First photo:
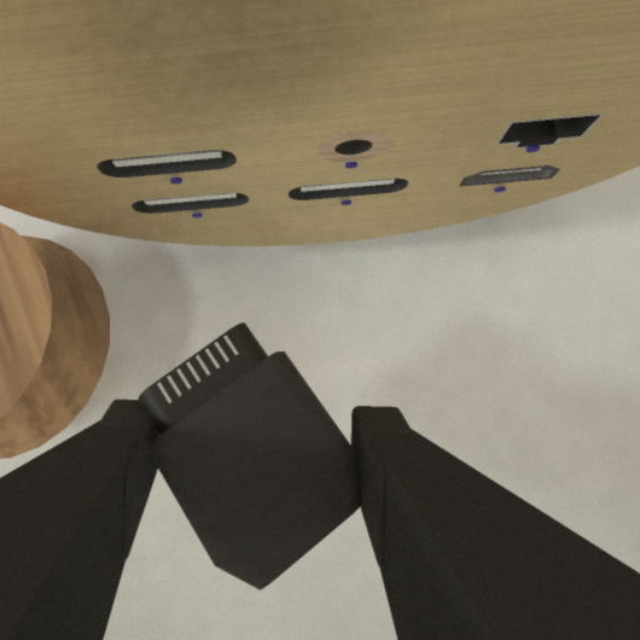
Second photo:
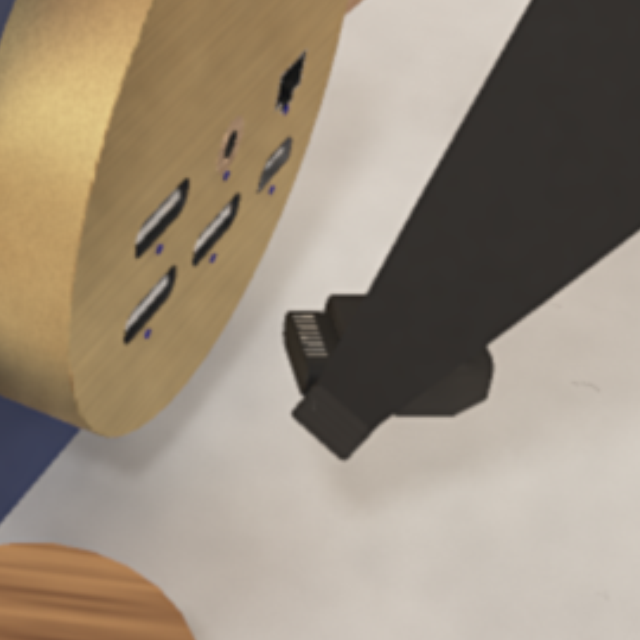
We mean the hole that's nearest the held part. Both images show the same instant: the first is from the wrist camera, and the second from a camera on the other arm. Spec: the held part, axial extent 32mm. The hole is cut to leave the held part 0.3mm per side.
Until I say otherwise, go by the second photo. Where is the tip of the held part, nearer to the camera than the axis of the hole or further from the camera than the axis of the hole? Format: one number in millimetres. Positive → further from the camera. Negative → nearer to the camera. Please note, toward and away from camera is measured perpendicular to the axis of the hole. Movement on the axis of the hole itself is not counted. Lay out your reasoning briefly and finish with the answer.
The second photo: tip at [294, 352], hole at [150, 304]
The first photo: tip at [192, 359], hole at [190, 203]
Let g be the gap along the axis, d the offset away from the second photo's camera, and s the offset downward in the second photo
s ≈ -0.9 mm
In the second photo it looks 26.0 mm out along the axis: 0.96 g + 0.29 d = 26.0
In the first photo it looks -0.2 mm across the axis (right is positive): 0.88 d - 0.47 s = -0.2
Solving: g = 27.3 mm, d = -0.7 mm
Final answer: -0.7
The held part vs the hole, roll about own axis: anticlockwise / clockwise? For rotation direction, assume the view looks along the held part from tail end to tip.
Clockwise
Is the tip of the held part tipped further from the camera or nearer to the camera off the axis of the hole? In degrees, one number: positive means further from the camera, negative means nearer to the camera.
-26
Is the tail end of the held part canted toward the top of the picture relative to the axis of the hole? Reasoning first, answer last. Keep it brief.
Tip at [294, 352]
30 mm back along its center line: [466, 355]
If it were straight, that would be at [461, 414]
The difference has a component of 58.3 px toward the top of the picture
At about 5.92 px/mm, that's 58.3 / 5.92 = 9.8 mm
Its tail end leans asin(9.8 / 30) = 19° that way, so its tip points toward the bottom of the picture
Final answer: Yes
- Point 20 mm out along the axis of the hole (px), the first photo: [192, 315]
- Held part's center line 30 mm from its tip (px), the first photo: [303, 532]
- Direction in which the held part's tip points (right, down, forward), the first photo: [-0.58, -0.74, 0.34]
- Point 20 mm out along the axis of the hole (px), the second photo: [253, 342]
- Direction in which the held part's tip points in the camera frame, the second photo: [-1.00, -0.02, -0.02]
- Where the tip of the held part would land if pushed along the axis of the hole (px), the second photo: [151, 299]
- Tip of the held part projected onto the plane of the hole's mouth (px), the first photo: [189, 201]
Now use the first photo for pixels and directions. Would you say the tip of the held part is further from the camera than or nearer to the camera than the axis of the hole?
Nearer
